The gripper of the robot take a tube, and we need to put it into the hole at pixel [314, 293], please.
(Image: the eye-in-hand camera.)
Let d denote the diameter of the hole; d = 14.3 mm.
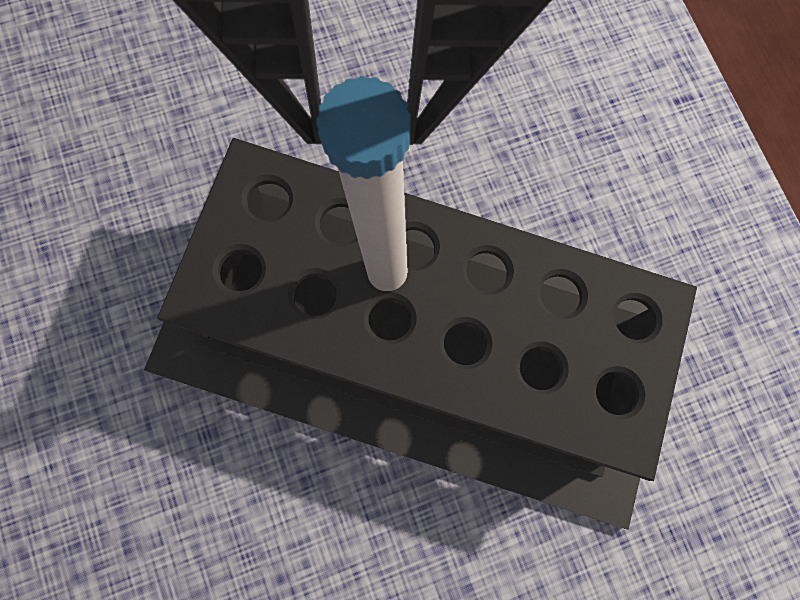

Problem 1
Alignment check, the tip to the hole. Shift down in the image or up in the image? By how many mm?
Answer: down, 7.3 mm
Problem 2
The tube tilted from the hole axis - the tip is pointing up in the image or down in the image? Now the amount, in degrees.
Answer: up, 1 deg
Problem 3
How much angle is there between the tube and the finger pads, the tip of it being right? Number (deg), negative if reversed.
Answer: 4
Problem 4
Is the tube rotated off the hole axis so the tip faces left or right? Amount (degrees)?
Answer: right, 4 deg
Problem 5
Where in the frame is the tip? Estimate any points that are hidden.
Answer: (387, 272)
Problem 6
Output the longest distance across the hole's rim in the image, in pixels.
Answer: 44 px
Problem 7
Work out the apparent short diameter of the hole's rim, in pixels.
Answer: 42 px
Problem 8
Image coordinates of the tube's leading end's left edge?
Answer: (369, 272)
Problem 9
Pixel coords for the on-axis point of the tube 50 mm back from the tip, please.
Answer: (379, 224)
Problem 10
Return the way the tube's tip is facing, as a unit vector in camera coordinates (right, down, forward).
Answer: [0.01, 0.21, 0.98]
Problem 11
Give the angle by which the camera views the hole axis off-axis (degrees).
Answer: 14 deg
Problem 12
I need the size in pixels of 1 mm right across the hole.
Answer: 3.1
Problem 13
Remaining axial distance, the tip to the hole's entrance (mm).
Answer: Unclear when looking along the axis: probably 0 to 13 mm. A side view would settle it.
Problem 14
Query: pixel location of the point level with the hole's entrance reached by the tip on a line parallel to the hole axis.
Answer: (387, 272)
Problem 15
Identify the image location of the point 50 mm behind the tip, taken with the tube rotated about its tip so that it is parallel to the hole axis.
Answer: (392, 220)
